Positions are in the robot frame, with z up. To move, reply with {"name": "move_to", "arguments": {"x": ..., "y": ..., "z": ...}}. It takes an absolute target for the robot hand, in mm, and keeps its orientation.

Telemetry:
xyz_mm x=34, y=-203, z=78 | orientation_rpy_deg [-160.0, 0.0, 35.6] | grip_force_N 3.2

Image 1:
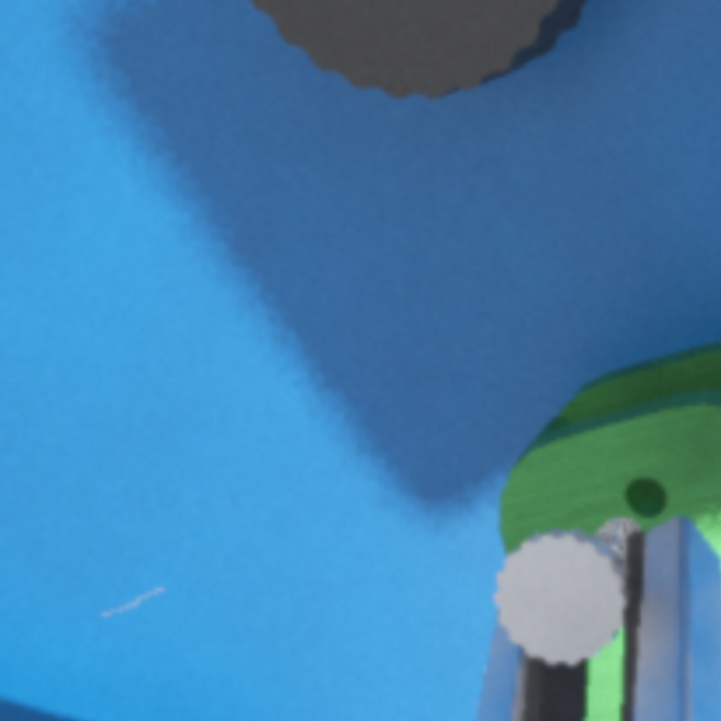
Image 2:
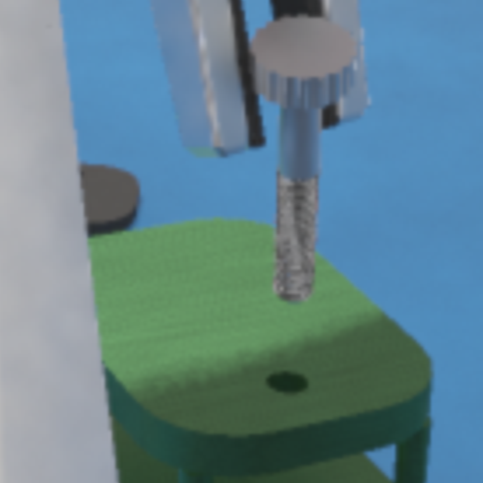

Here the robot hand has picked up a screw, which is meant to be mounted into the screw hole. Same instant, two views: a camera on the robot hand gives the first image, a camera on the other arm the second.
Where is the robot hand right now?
x=34, y=-203, z=78
